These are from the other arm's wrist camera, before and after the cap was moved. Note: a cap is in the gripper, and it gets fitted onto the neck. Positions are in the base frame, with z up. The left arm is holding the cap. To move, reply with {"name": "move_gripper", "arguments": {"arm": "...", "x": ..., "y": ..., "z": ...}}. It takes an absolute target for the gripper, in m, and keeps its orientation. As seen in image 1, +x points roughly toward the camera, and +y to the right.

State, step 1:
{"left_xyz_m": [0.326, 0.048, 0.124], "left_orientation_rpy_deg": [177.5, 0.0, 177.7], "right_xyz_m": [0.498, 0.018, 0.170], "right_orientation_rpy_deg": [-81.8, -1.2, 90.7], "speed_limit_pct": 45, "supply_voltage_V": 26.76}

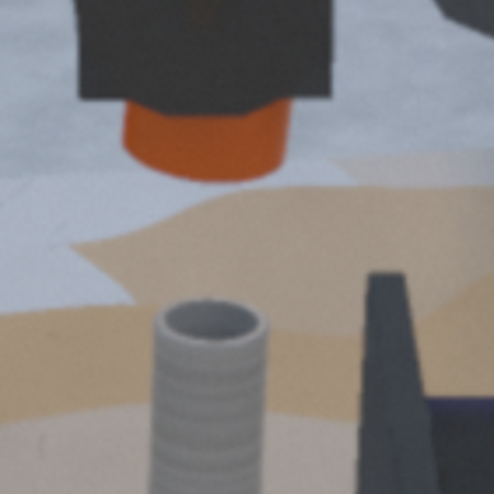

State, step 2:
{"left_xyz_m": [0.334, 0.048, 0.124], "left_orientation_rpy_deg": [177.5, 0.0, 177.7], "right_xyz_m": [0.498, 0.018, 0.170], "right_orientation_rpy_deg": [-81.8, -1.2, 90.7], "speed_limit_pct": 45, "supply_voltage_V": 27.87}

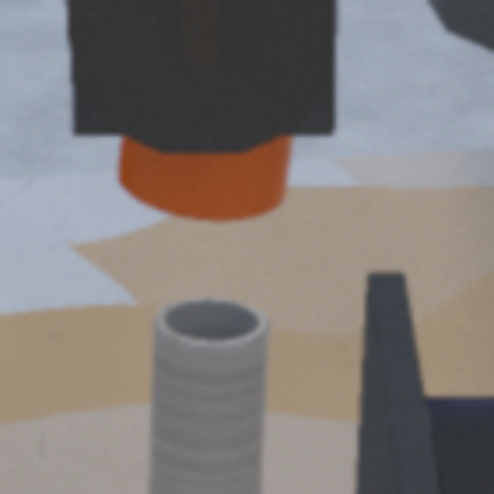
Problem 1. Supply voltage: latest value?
27.87 V

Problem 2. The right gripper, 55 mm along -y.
{"name": "move_gripper", "arguments": {"arm": "right", "x": 0.498, "y": -0.037, "z": 0.170}}
